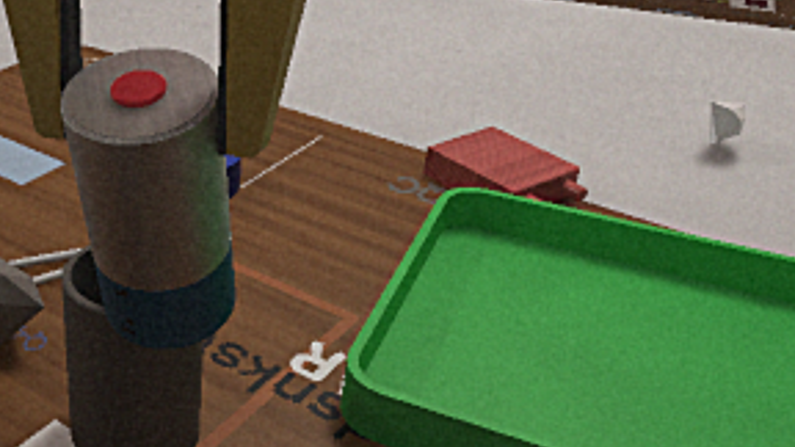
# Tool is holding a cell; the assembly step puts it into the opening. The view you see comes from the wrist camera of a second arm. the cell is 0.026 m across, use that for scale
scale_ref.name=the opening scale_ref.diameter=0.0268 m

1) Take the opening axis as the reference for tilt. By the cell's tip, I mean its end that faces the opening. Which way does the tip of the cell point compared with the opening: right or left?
Right

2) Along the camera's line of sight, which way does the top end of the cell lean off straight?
Toward the camera

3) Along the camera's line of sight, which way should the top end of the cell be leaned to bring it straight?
Away from the camera

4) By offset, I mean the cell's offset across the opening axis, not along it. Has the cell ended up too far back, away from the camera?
No

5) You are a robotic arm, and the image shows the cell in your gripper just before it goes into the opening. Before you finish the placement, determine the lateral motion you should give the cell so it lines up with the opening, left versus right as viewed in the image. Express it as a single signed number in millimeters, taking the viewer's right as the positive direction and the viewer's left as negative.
-7 mm

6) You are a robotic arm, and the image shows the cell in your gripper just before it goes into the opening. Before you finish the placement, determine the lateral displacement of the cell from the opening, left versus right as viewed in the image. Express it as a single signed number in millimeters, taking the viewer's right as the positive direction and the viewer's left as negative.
+7 mm
